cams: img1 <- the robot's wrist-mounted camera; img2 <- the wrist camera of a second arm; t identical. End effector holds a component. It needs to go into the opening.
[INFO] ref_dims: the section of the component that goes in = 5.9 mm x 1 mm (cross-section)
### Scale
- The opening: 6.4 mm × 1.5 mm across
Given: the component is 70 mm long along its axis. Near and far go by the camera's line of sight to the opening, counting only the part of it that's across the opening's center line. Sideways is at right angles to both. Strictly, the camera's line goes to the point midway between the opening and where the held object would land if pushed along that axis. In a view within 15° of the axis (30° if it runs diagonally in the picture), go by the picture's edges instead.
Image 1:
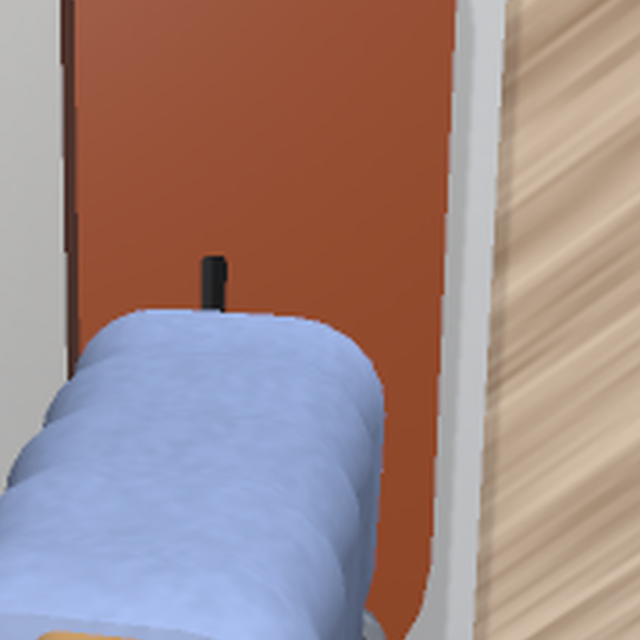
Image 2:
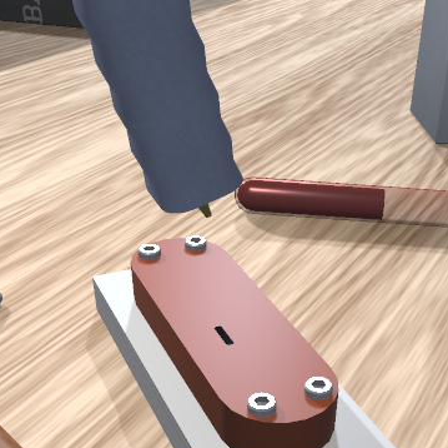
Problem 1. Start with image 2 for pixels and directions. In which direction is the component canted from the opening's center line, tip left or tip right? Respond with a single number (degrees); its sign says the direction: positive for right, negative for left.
+16

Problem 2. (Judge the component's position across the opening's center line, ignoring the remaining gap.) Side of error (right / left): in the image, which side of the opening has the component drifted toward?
Left

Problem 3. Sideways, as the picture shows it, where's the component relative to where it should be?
Too far left

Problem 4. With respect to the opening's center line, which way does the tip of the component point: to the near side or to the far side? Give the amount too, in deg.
Far side, 6°
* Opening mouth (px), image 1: (213, 308)
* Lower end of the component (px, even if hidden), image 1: (237, 439)
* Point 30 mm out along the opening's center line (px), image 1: (317, 501)
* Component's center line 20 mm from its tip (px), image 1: (171, 617)
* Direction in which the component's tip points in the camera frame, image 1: [0.29, -0.34, 0.90]
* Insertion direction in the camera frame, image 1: [0.00, -0.34, 0.94]
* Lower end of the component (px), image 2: (203, 210)
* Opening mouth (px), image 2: (223, 335)
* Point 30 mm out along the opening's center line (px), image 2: (221, 179)
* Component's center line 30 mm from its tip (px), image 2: (137, 21)
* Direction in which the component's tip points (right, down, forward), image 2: [0.19, 0.69, 0.70]
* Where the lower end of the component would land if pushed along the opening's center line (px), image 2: (207, 335)
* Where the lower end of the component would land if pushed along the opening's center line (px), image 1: (166, 291)

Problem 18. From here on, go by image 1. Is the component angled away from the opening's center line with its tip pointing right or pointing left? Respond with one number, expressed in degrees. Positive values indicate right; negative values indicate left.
+15

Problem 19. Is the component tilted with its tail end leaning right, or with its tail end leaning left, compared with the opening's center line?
Left
